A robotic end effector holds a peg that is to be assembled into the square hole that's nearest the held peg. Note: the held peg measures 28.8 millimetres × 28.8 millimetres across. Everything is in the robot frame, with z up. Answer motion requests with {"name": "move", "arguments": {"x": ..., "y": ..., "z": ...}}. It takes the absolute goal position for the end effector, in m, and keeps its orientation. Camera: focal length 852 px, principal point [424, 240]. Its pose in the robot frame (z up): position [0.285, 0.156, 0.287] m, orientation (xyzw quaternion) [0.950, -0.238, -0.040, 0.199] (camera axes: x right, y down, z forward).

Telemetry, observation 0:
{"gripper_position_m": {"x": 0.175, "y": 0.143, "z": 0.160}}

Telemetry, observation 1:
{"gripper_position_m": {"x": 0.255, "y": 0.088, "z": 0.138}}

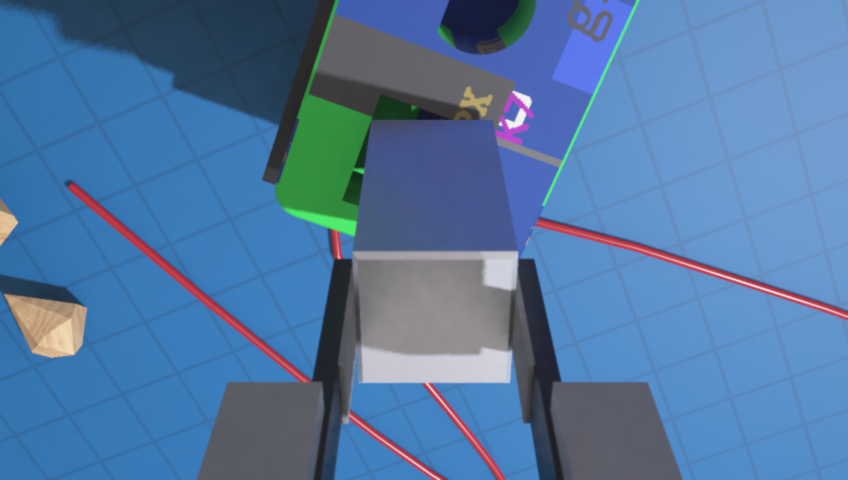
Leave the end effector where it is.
{"name": "move", "arguments": {"x": 0.255, "y": 0.088, "z": 0.138}}
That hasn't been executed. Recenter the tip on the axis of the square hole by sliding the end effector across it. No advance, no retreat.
{"name": "move", "arguments": {"x": 0.252, "y": 0.091, "z": 0.138}}
